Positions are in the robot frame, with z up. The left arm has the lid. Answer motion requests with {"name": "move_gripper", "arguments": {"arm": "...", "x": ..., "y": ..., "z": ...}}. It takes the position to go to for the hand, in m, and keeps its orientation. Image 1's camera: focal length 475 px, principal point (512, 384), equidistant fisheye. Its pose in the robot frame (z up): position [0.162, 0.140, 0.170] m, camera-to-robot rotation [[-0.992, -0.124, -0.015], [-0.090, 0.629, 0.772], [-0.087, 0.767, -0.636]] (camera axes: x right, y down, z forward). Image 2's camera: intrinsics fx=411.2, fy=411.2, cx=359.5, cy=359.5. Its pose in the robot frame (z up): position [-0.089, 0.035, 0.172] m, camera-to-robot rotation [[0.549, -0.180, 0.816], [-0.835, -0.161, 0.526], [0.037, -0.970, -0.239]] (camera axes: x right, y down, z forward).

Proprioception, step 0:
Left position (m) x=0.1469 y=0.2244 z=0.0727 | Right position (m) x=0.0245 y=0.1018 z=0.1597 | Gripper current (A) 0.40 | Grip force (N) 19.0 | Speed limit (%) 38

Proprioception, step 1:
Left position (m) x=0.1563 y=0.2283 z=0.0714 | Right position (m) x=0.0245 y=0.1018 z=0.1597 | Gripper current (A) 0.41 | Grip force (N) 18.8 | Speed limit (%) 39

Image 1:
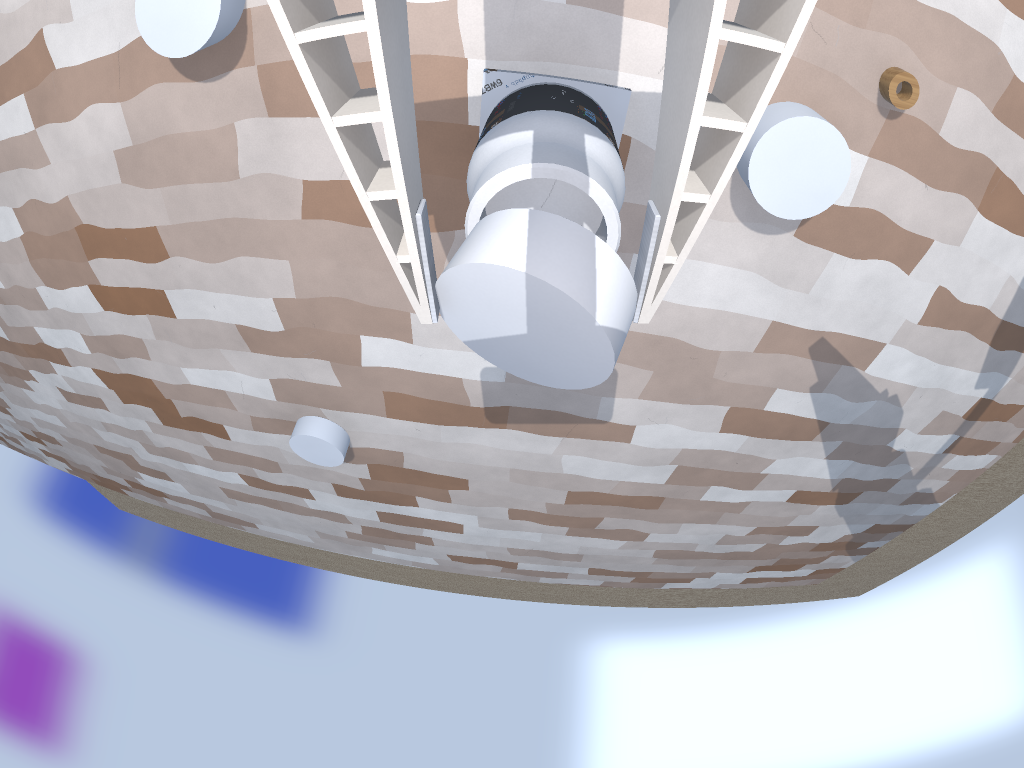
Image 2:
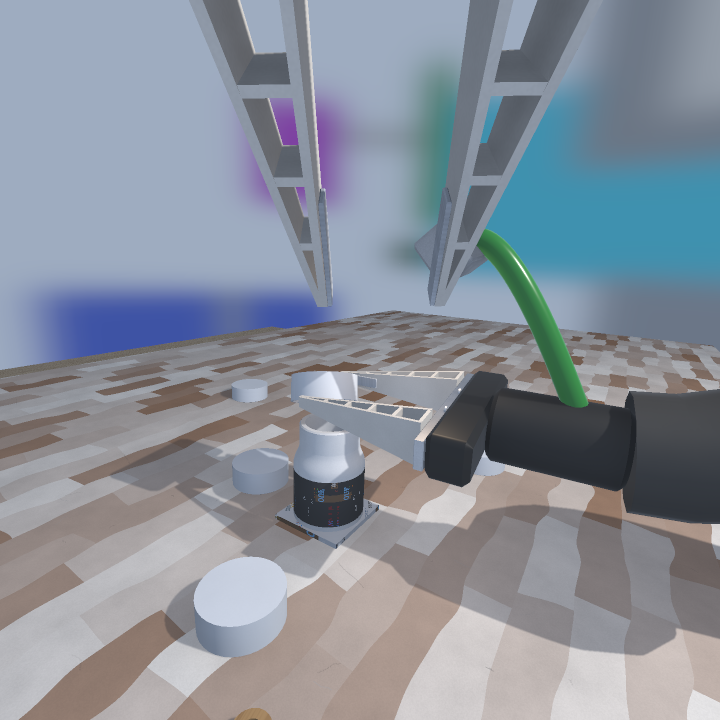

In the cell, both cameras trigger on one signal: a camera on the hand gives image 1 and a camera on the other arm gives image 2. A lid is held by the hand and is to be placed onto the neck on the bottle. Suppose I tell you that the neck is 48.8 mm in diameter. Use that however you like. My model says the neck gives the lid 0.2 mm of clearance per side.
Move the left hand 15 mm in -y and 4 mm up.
{"name": "move_gripper", "arguments": {"arm": "left", "x": 0.1563, "y": 0.2133, "z": 0.0754}}
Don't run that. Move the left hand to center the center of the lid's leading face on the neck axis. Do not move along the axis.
{"name": "move_gripper", "arguments": {"arm": "left", "x": 0.1595, "y": 0.2245, "z": 0.0714}}
